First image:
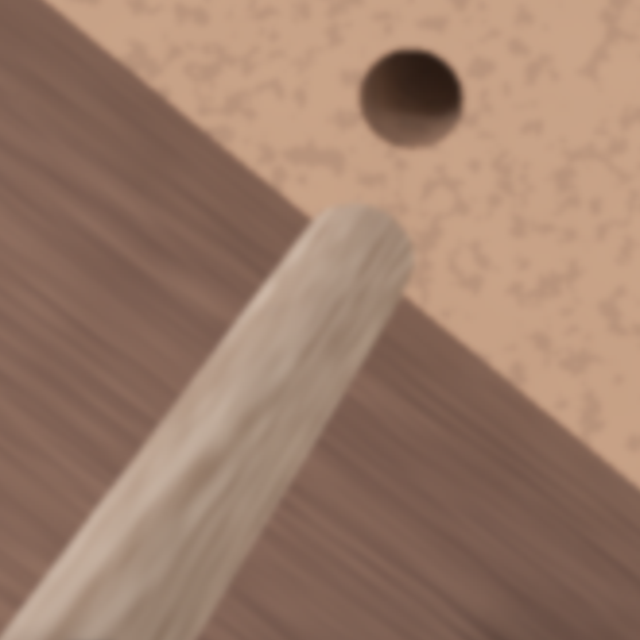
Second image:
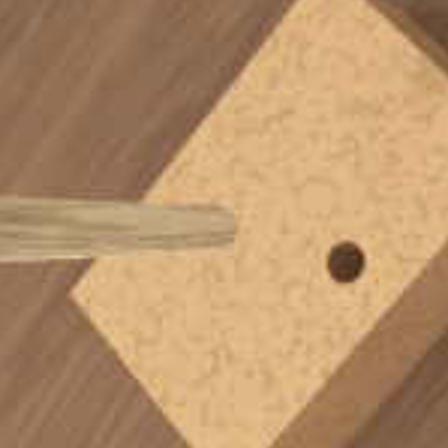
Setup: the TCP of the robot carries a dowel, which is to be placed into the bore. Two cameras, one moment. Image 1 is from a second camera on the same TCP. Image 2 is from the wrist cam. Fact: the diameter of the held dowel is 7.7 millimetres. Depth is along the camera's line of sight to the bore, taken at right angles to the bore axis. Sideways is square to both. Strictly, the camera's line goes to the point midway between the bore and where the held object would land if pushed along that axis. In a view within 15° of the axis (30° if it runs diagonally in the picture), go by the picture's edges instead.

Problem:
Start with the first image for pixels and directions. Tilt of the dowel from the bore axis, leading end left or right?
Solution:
Right
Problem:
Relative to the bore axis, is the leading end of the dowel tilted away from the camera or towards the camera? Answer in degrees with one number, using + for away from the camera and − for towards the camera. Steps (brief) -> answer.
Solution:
Leading end at (357, 257)
30 mm back along its center line: (221, 459)
If it were straight, that would be at (267, 414)
The difference has a component of 62.9 px away from the camera
At about 17.28 px/mm, that's 62.9 / 17.28 = 3.6 mm
Its rear end leans asin(3.6 / 30) = 7° that way, so its leading end points towards the camera
Final answer: -7
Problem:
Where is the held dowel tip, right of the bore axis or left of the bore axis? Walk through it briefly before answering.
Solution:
Leading end at (357, 257), bore at (411, 98)
Gap along the axis ≈ 44.9 mm
Pushed straight in, it lands at (445, 103)
Its miss has a component of 31.6 px right
Scale that way ≈ 11.83 px/mm
Offset = 31.6 / 11.83 = 2.7 mm
Final answer: Right
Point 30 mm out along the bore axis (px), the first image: (352, 191)
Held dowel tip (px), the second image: (216, 229)
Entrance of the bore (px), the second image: (345, 262)
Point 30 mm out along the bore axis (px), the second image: (263, 252)
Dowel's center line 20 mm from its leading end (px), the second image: (144, 229)
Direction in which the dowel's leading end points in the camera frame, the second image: [0.29, 0.00, 0.96]
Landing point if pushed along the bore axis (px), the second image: (348, 248)
